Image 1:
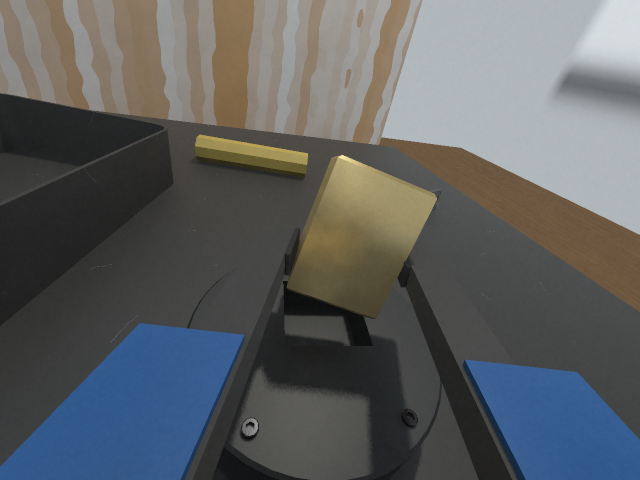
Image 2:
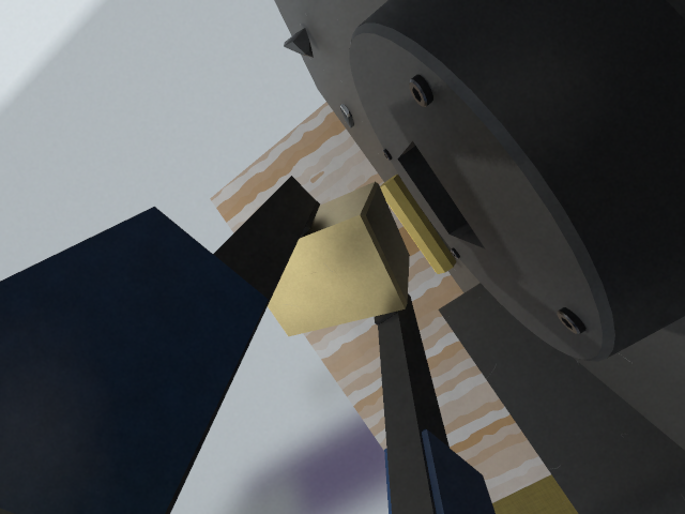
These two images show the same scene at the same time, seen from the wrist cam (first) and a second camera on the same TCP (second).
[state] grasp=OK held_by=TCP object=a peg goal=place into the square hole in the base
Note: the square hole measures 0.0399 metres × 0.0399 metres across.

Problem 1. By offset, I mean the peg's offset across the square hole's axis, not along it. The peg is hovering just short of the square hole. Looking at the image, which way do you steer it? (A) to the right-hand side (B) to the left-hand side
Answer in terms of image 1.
A
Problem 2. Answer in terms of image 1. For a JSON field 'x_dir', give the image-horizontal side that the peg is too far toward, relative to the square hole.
left
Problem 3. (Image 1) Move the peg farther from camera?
Yes
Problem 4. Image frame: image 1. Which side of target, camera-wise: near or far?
Near.
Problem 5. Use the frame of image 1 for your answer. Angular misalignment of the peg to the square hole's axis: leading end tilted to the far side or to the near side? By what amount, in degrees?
20 deg to the near side
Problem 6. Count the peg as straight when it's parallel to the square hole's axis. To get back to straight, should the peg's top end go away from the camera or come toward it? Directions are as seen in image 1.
Toward
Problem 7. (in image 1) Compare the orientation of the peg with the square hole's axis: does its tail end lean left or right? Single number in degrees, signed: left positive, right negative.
-7
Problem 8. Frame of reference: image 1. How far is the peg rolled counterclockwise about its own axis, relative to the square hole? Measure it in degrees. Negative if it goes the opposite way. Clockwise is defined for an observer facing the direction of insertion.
-12
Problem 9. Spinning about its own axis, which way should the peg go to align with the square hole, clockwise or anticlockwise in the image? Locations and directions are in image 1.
It should go anticlockwise.
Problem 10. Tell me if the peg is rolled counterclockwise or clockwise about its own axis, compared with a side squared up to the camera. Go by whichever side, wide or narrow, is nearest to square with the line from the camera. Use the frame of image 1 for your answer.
Counterclockwise
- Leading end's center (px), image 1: [328, 285]
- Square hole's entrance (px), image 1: [324, 310]
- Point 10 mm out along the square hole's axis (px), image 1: [328, 296]
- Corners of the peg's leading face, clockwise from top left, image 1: [294, 258], [358, 281], [371, 318], [288, 289]
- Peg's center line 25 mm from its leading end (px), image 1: [351, 233]
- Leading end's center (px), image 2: [391, 239]
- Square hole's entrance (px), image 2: [434, 196]
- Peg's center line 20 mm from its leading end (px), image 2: [344, 255]
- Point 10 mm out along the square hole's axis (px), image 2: [411, 213]
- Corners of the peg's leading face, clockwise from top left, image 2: [378, 183], [409, 255], [407, 303], [365, 215]
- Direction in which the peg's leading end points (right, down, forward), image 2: [0.87, -0.30, -0.39]
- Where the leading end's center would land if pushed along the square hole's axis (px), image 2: [442, 203]
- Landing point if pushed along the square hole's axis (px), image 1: [319, 317]
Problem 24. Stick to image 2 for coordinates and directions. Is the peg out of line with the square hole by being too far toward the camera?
Yes
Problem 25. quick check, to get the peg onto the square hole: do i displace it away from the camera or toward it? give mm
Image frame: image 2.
away from the camera, 4 mm
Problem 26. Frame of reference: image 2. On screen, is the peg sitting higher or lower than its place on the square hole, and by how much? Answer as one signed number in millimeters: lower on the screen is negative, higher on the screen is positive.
-4 mm
